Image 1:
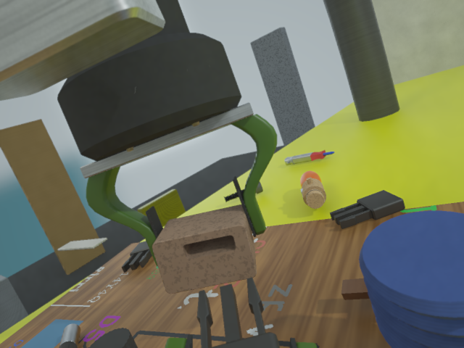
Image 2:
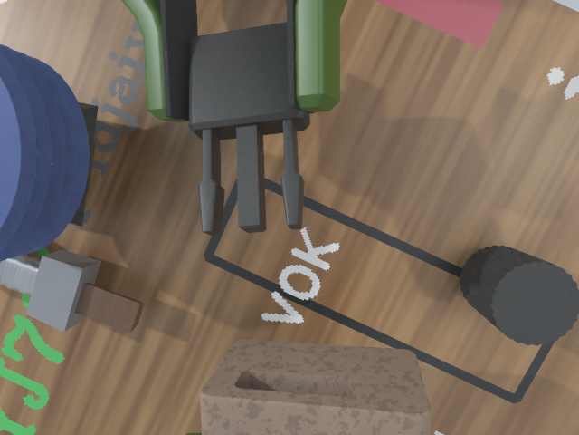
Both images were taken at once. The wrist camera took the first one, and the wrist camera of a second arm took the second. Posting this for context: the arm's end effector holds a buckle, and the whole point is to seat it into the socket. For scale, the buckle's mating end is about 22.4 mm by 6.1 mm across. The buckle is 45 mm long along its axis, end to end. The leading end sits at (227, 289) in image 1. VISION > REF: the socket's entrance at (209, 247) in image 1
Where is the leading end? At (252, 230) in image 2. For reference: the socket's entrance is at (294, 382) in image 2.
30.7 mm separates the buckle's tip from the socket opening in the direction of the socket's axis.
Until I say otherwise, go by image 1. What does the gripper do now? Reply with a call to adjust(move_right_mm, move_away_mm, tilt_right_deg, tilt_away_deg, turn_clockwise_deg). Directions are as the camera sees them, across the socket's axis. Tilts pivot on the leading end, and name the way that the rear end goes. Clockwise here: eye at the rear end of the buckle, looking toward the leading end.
adjust(-10.1, -0.5, -12, -15, 1)
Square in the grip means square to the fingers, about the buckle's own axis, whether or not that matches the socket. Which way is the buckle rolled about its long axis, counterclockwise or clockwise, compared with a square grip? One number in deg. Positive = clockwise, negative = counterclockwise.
-13.2
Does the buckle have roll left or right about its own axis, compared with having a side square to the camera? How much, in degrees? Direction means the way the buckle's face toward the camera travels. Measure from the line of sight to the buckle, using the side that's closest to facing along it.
left, 8.3 deg
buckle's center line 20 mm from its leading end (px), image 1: (234, 340)
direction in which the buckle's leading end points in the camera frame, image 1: [-0.12, -0.49, 0.86]
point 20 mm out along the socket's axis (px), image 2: (292, 287)
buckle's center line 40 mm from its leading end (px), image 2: (248, 59)
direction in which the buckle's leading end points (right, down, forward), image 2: [0.04, 0.98, -0.21]
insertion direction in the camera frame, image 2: [0.02, 0.99, 0.12]
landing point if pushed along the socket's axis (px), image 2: (256, 369)
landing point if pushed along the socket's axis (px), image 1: (231, 252)
